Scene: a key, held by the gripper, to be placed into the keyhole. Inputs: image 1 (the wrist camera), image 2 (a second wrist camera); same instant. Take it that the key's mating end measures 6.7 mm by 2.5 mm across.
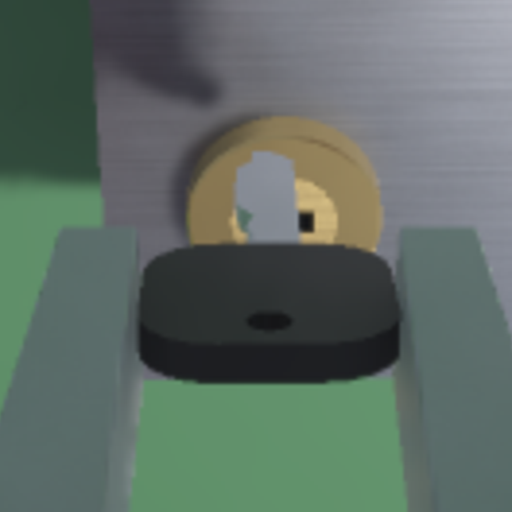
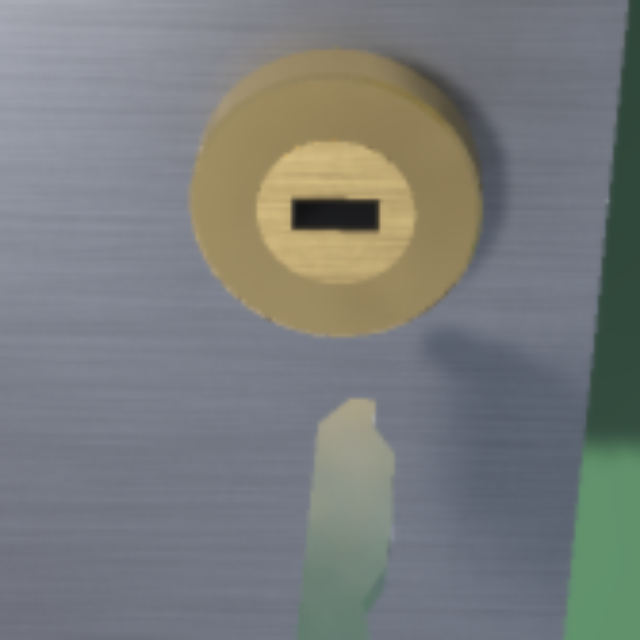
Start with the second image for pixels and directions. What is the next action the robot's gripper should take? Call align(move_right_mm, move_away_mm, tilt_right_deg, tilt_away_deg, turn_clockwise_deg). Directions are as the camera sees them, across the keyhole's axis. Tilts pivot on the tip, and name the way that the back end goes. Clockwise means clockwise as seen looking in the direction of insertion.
align(-3.4, -12.8, 0, -11, -1)
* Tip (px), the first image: [262, 162]
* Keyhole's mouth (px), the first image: [284, 222]
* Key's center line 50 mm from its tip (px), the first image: [270, 354]
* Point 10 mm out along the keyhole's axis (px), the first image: [285, 269]
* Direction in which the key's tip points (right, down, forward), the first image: [-0.02, -0.21, 0.98]
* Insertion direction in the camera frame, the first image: [0.00, -0.40, 0.92]
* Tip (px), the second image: [362, 410]
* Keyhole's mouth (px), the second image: [336, 214]
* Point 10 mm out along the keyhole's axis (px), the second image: [329, 277]
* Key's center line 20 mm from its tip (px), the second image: [346, 606]
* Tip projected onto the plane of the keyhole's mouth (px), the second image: [366, 354]
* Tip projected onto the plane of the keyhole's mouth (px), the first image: [262, 126]
